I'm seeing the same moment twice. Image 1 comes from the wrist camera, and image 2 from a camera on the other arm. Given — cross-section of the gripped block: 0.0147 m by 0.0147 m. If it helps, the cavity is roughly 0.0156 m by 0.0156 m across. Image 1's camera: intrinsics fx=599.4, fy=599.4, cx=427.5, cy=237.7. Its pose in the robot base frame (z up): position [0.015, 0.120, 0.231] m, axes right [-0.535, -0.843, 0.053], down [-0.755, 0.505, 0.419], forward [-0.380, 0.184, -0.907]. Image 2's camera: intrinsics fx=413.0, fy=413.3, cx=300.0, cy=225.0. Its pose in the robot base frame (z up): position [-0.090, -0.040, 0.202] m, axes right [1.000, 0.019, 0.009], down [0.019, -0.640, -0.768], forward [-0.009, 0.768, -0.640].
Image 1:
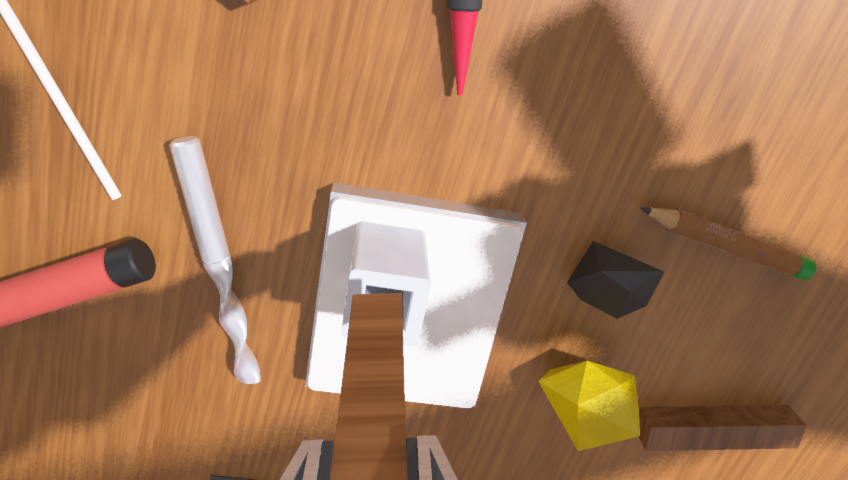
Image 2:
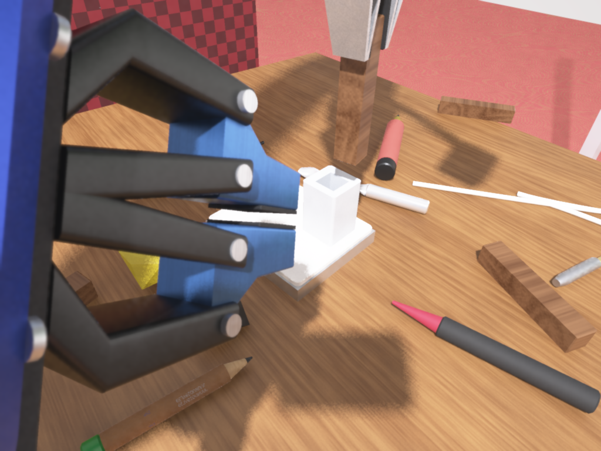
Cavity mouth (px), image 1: x=385, y=309
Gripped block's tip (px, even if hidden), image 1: x=378, y=313
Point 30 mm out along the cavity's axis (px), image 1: x=384, y=362
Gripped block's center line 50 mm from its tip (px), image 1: x=373, y=430
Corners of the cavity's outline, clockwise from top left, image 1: x=365, y=286, x=411, y=292, x=403, y=331, x=359, y=325
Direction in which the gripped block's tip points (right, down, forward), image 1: [-0.05, -0.42, 0.91]
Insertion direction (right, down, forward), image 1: [-0.05, -0.42, 0.91]
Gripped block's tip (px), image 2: x=350, y=157
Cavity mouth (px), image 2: x=332, y=180
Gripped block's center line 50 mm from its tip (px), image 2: x=358, y=74
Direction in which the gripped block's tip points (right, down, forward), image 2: [-0.01, 0.77, 0.64]
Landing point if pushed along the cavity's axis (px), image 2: x=347, y=184
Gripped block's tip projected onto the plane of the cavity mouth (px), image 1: x=379, y=282

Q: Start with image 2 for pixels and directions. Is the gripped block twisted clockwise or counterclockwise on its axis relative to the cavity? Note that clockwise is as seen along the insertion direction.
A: Counterclockwise

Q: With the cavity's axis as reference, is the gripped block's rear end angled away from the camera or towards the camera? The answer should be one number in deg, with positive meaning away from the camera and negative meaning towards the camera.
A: 0

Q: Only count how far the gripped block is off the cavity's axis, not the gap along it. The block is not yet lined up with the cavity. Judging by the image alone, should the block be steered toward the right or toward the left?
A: Toward the left

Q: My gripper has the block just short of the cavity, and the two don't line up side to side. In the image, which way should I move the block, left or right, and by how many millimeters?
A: Left, 10.0 mm

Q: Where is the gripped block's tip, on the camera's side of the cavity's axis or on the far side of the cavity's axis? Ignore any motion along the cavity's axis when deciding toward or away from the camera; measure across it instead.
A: Camera's side

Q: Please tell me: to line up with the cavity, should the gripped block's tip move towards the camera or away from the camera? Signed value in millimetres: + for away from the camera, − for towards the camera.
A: 3.2
